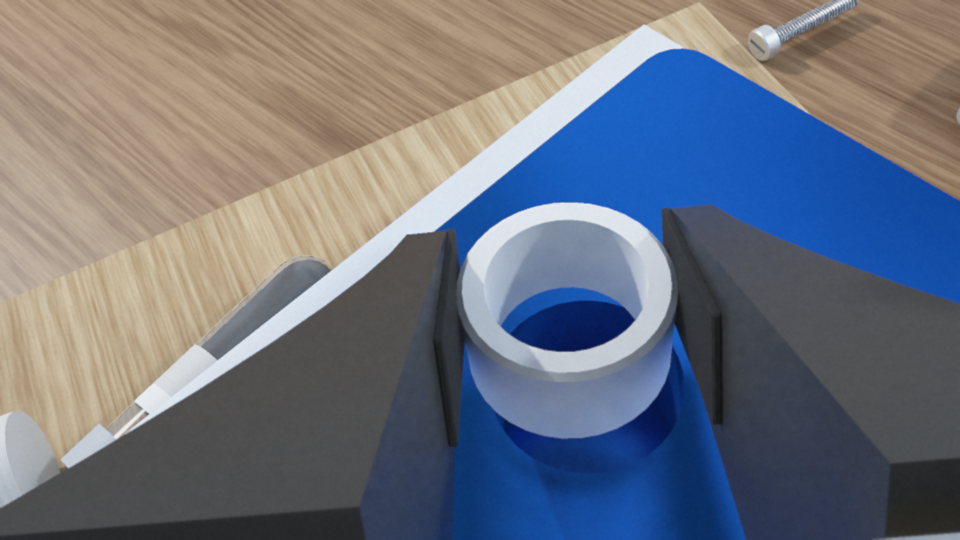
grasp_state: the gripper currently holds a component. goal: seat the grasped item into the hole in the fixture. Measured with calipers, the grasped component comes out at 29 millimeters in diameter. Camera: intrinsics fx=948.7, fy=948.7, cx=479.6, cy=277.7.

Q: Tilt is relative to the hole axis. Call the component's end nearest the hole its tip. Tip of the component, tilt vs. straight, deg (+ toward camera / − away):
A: 3°
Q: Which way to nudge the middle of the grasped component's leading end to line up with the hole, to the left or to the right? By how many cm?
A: Right, 0.24 cm
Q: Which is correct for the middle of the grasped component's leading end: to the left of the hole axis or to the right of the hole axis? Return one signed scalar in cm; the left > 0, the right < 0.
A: +0.24
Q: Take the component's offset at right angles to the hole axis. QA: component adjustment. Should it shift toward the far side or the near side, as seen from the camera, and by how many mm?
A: Near side, 0.7 mm
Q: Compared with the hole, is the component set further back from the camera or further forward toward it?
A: Further back
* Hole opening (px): (586, 382)
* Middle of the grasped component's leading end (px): (568, 347)
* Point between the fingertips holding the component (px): (561, 263)
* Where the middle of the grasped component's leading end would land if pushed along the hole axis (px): (570, 378)
